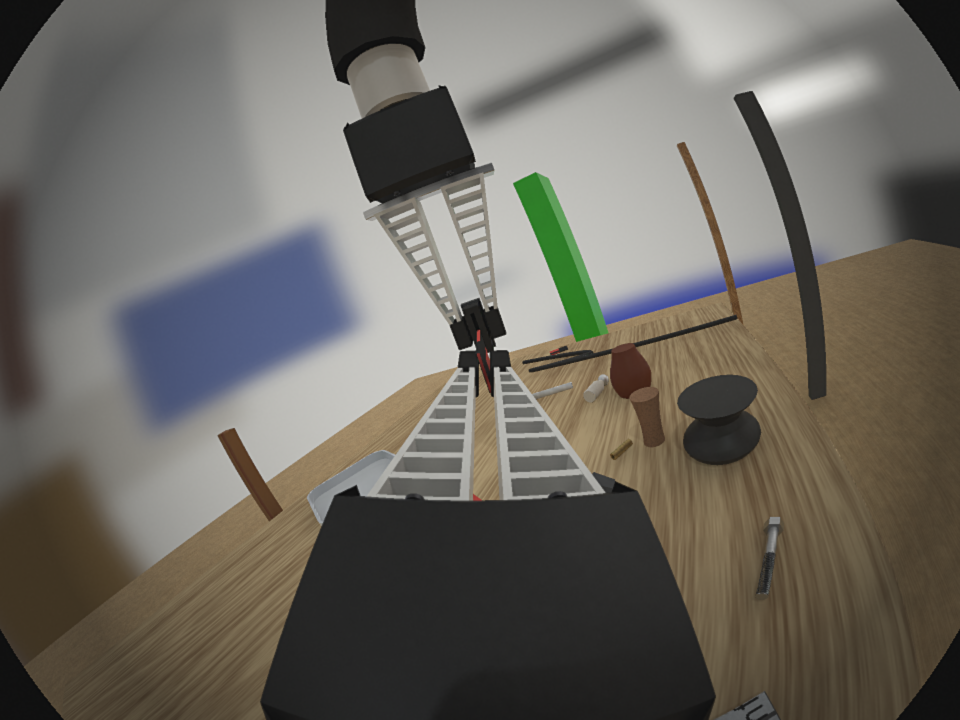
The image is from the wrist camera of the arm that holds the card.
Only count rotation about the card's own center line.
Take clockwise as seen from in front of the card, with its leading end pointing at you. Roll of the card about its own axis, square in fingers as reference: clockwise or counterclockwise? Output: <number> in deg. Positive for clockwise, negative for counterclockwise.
16
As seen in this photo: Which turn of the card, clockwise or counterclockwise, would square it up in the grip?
clockwise
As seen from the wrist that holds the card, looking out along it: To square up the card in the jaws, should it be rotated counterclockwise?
no
